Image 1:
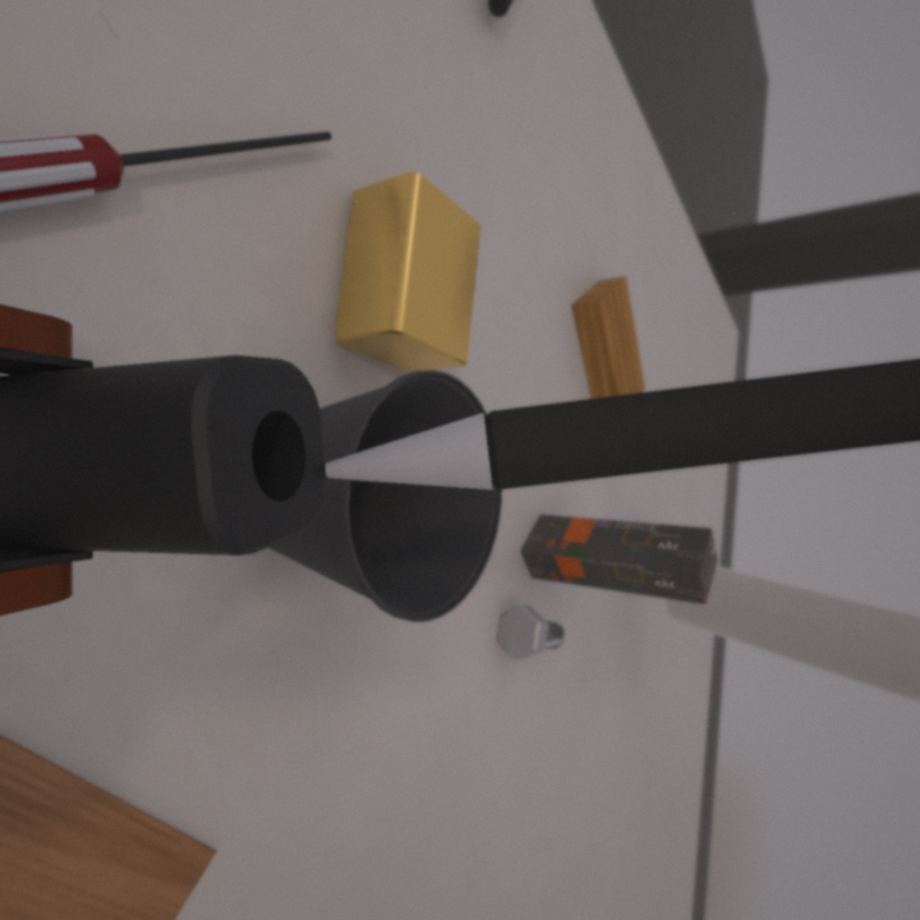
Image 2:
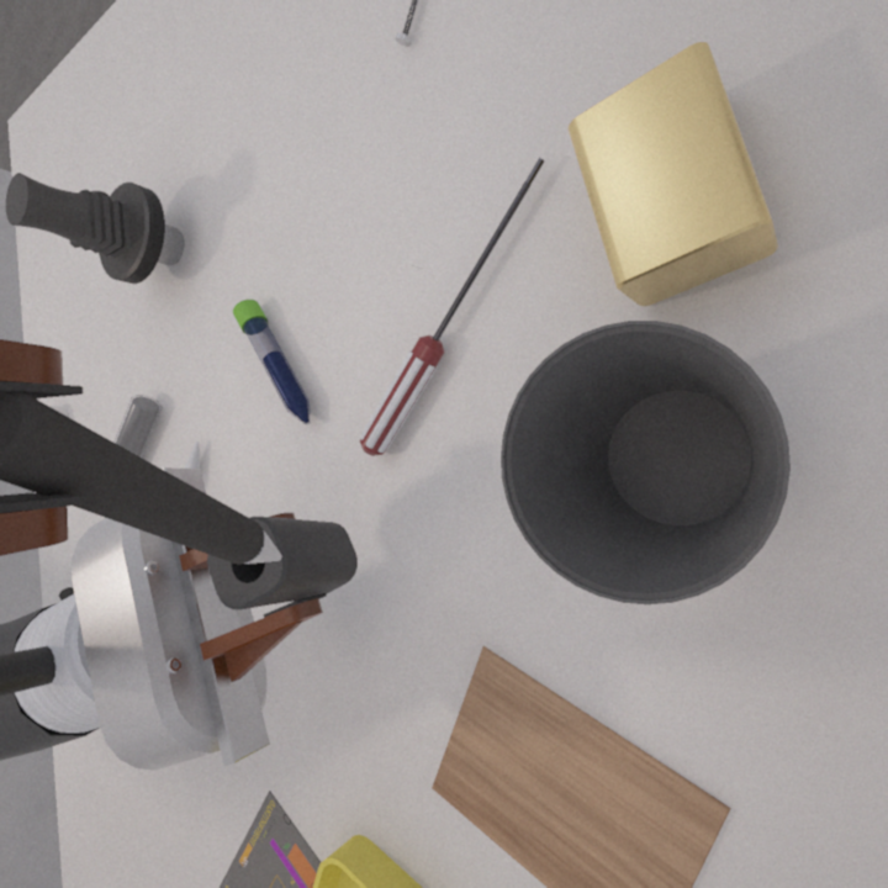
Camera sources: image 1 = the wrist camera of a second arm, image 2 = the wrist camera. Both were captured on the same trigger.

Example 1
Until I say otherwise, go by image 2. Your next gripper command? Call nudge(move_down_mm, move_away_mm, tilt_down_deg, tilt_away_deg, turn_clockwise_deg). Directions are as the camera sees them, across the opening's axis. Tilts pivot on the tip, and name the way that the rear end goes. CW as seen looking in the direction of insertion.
nudge(1.3, 10.1, 10, 13, 0)
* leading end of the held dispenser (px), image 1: (327, 470)
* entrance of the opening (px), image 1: (280, 456)
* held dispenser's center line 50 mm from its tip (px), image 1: (690, 427)
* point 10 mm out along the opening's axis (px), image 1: (353, 454)
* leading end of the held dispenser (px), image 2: (277, 557)
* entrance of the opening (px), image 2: (248, 562)
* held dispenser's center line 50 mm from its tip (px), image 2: (184, 514)
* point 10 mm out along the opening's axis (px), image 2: (224, 563)
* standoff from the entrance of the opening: 1 mm
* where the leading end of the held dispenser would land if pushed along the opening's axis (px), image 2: (279, 557)
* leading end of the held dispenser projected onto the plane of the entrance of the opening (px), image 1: (323, 470)
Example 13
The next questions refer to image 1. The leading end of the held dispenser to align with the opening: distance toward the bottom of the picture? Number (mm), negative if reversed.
-2
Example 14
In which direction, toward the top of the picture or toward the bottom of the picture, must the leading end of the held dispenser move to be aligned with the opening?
up
